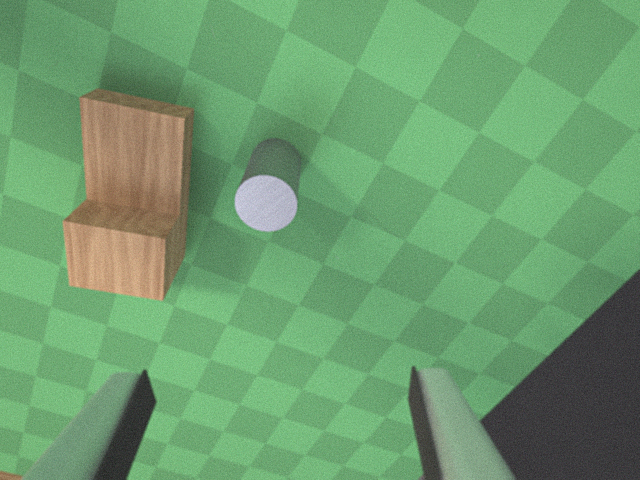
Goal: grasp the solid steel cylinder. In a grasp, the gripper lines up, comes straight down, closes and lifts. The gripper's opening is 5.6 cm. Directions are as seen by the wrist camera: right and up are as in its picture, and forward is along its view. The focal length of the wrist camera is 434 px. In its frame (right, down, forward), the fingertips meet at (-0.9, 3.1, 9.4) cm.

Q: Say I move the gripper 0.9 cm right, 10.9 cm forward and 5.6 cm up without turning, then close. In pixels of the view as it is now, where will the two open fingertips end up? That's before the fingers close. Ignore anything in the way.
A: (260, 189) and (379, 187)

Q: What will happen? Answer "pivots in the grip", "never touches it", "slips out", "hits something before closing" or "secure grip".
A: hits something before closing

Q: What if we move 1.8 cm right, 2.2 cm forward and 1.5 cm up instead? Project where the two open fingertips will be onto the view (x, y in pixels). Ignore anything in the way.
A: (250, 303) and (460, 300)

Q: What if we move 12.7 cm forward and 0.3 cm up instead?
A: (248, 296) and (357, 294)

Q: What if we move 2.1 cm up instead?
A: (152, 287) and (409, 284)

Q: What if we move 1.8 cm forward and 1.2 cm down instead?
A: (179, 410) and (394, 407)
